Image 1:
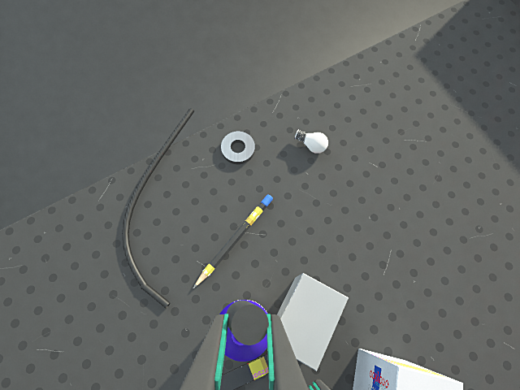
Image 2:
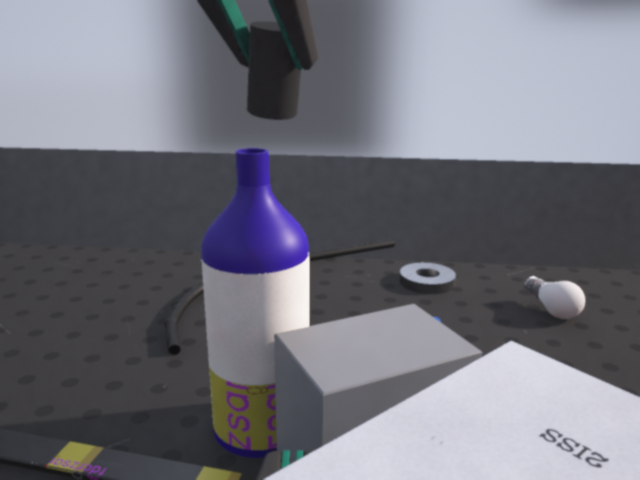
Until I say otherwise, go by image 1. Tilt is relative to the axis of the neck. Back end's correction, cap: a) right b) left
b
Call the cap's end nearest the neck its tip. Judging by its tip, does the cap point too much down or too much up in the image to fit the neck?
up
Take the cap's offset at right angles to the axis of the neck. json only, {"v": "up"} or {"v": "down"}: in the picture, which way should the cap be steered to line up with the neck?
{"v": "down"}
